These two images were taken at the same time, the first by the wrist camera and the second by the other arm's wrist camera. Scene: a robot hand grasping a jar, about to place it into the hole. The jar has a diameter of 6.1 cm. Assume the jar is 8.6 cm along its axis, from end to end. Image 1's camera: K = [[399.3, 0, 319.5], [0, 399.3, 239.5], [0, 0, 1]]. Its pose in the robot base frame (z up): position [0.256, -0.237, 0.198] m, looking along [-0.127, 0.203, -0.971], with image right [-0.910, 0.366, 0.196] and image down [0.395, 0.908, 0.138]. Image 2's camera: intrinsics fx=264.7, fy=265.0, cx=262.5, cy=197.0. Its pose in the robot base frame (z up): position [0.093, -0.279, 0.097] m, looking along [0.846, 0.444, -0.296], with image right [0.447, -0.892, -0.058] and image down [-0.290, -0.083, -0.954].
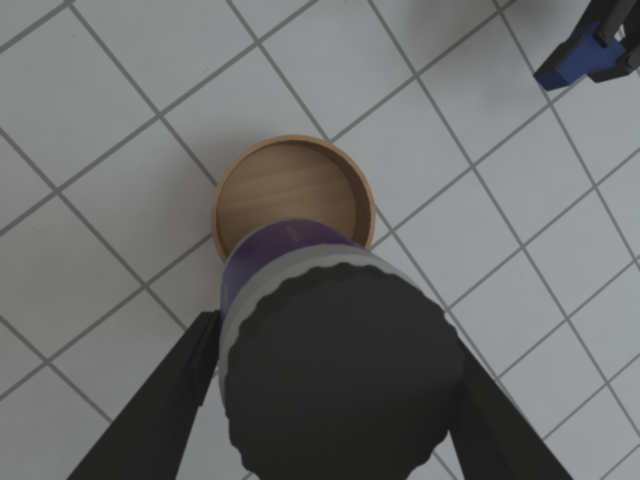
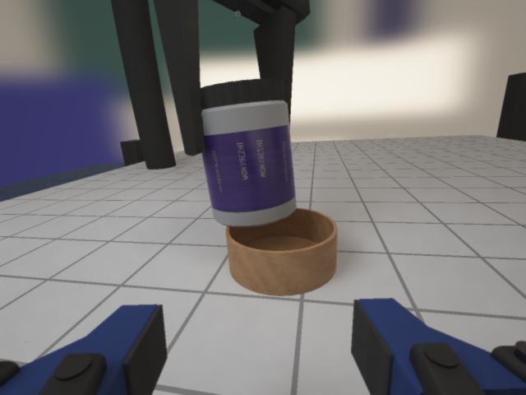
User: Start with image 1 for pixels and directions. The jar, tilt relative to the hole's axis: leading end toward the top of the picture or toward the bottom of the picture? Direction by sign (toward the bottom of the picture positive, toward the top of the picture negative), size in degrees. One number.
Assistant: -3
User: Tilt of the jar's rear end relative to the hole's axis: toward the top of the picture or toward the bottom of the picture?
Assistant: Down
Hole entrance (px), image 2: (280,225)
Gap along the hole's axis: 2.0 mm
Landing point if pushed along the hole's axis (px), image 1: (291,284)
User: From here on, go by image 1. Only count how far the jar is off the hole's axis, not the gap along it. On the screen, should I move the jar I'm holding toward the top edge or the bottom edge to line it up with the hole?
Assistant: top
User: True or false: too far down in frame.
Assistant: True
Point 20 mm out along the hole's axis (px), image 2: (279,196)
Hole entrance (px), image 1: (296,219)
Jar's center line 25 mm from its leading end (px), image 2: (250,179)
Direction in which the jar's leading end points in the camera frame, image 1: [-0.23, -0.19, 0.95]
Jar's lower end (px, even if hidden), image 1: (292,285)
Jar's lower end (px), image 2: (255,212)
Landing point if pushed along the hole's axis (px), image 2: (255,214)
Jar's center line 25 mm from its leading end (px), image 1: (303,305)
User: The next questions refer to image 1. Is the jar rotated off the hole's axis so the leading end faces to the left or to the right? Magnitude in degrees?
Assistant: 2° left
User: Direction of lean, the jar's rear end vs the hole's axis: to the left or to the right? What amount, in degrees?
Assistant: 2° right
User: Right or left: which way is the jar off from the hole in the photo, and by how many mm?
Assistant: Left, 2.2 mm
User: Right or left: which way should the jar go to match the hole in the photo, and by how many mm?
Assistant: Right, 2.2 mm
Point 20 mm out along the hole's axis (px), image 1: (303,224)
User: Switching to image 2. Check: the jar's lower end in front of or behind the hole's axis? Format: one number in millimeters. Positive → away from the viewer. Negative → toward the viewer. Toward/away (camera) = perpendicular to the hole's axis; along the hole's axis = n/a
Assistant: 22.8
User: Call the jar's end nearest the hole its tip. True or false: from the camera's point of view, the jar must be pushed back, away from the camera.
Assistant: False
